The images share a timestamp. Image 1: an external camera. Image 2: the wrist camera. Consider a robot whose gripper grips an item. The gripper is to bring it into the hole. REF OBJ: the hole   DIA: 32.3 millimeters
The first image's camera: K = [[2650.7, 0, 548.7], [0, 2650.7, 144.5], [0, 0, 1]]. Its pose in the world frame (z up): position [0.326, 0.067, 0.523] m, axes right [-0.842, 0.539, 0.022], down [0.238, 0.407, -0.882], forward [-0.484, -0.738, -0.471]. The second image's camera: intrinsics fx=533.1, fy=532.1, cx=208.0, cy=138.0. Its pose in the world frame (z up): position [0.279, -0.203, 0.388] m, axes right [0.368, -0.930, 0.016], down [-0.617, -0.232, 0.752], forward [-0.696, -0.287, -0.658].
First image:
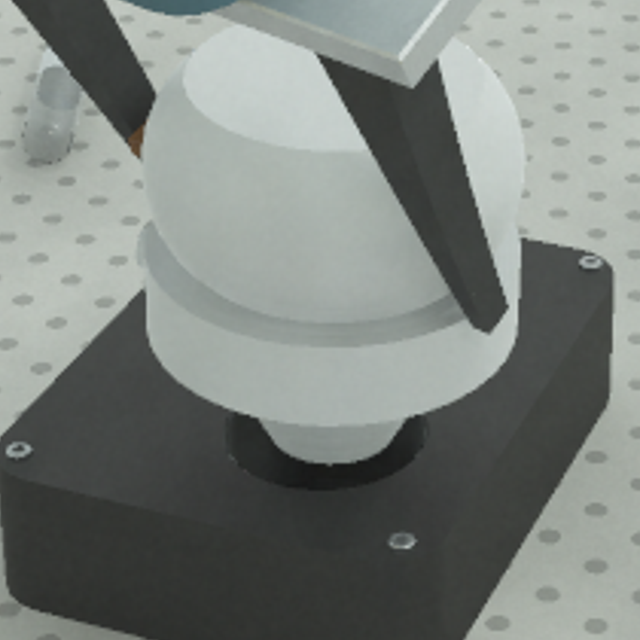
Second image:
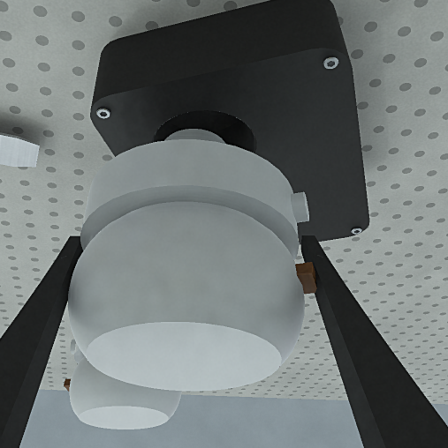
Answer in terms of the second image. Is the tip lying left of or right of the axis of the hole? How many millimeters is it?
3 mm left
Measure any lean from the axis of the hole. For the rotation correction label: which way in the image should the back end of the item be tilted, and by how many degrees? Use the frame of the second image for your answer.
Right, 2°
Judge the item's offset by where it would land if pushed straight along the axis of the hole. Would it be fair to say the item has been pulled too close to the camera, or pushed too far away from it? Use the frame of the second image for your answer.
pulled
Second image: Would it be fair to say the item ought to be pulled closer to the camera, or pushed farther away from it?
pushed
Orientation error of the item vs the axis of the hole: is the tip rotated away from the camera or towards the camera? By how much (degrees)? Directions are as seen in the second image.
0 degrees
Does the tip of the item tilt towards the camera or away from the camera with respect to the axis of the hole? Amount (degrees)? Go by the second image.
0 degrees
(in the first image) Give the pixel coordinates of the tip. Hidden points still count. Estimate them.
(332, 426)
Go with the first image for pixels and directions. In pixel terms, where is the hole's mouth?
(325, 430)
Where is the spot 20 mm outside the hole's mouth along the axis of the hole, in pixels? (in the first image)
(323, 325)
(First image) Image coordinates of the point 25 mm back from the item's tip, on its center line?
(333, 295)
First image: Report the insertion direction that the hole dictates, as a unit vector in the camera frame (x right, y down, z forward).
[-0.02, 0.88, 0.47]
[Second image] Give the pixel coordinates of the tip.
(194, 150)
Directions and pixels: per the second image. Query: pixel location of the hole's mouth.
(204, 147)
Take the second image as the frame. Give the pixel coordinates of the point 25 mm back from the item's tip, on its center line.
(191, 218)
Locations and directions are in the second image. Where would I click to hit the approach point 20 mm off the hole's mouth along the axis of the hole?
(204, 199)
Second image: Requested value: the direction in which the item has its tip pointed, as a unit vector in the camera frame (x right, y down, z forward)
[0.02, -0.75, 0.66]
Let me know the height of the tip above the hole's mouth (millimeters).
3
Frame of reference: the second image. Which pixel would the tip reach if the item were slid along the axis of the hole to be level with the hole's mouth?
(194, 143)
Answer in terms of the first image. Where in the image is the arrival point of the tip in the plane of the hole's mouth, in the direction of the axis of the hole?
(332, 441)
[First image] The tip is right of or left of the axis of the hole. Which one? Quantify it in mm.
1 mm right
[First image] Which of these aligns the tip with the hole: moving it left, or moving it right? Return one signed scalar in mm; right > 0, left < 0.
-1
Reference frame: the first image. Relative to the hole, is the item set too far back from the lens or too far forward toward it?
Too far forward toward the lens, 3 mm.
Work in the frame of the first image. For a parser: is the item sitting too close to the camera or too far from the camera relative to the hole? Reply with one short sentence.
It is too close to the camera.
